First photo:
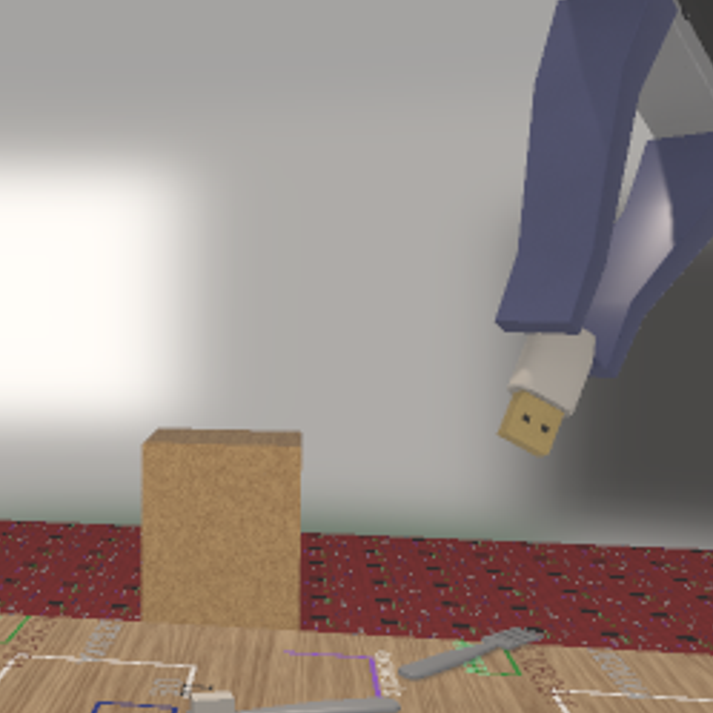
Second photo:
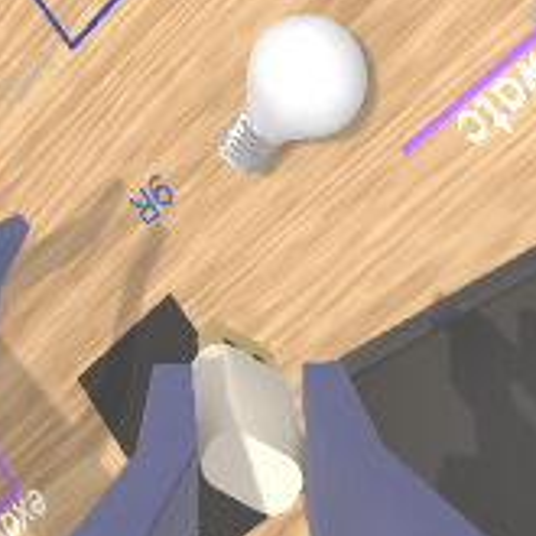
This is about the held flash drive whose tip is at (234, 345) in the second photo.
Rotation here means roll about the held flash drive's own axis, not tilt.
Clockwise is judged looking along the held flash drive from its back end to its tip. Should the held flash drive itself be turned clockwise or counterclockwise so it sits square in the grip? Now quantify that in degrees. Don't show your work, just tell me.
counterclockwise, 29 deg
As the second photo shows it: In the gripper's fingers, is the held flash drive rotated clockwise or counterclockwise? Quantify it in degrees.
clockwise, 29 deg
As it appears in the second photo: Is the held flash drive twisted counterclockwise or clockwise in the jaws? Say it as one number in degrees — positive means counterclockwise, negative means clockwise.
-29
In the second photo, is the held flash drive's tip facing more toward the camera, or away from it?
away
